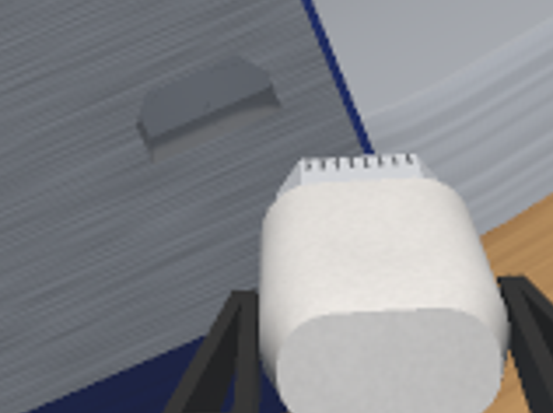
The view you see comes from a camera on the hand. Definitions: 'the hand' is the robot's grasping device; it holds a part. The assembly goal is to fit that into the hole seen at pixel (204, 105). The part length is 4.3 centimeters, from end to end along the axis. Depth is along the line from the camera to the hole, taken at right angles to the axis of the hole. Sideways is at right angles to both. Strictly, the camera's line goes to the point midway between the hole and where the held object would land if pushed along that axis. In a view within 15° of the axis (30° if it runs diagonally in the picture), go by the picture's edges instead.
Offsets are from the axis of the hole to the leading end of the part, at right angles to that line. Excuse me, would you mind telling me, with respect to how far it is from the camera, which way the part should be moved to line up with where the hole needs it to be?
Nearer the camera
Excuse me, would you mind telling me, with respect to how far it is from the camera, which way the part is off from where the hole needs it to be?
Too far from the camera
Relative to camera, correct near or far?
Near
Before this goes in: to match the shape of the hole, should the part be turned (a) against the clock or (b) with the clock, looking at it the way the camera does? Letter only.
a
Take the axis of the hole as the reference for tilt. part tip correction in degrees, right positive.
-7.1
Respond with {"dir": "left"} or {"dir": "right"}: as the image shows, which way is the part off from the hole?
{"dir": "right"}
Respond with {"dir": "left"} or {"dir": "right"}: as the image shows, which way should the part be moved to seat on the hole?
{"dir": "left"}
